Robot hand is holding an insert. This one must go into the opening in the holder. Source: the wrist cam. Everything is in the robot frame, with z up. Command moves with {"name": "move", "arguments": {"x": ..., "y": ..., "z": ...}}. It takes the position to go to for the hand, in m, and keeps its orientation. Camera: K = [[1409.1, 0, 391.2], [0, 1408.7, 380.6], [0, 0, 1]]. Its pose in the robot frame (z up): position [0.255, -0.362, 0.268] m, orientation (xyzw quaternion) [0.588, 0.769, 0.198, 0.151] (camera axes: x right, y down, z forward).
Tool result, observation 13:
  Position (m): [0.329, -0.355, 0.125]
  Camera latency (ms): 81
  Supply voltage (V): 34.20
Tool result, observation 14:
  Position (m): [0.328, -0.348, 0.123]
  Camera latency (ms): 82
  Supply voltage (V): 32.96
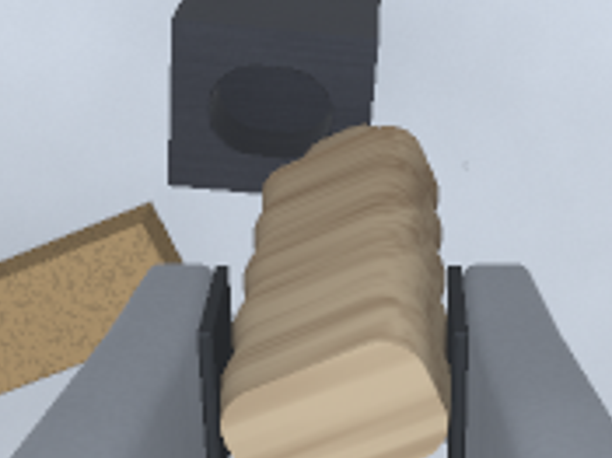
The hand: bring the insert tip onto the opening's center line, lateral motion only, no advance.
{"name": "move", "arguments": {"x": 0.323, "y": -0.362, "z": 0.123}}

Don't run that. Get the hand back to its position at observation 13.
{"name": "move", "arguments": {"x": 0.329, "y": -0.355, "z": 0.125}}
